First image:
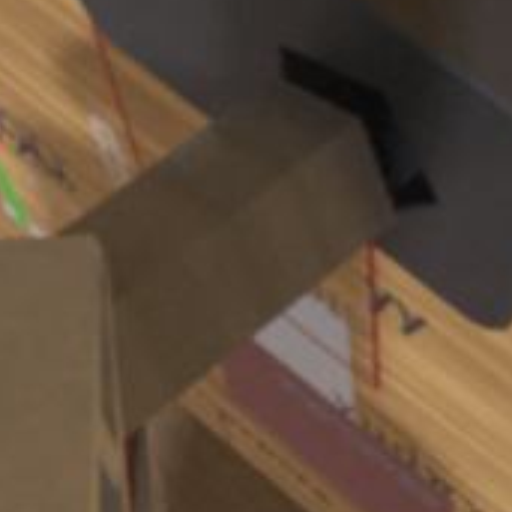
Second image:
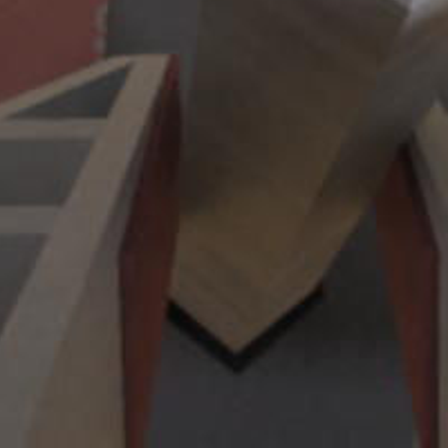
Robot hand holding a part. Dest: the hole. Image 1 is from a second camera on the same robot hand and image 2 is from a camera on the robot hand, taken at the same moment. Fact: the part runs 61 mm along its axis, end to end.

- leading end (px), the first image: [333, 156]
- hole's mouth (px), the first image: [351, 138]
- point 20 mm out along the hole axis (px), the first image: [148, 332]
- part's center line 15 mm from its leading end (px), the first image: [171, 279]
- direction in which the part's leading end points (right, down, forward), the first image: [0.72, -0.60, 0.34]
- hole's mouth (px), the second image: [235, 266]
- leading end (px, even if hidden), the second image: [235, 263]
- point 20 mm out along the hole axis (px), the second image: [224, 209]
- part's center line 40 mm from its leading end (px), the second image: [308, 69]
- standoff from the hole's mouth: 2 mm
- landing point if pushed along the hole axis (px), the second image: [236, 268]
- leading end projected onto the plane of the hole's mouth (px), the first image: [352, 138]

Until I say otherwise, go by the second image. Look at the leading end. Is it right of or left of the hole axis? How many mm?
0 mm

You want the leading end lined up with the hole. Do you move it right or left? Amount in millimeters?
0 mm

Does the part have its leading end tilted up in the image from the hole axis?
no

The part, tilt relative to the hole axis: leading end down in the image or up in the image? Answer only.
down

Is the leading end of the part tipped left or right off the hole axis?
left

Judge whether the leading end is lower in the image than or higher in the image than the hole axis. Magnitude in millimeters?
0 mm

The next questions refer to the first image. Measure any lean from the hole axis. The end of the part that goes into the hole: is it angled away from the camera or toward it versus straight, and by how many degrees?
Away from the camera, 6°

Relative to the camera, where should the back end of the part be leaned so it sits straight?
Away from the camera
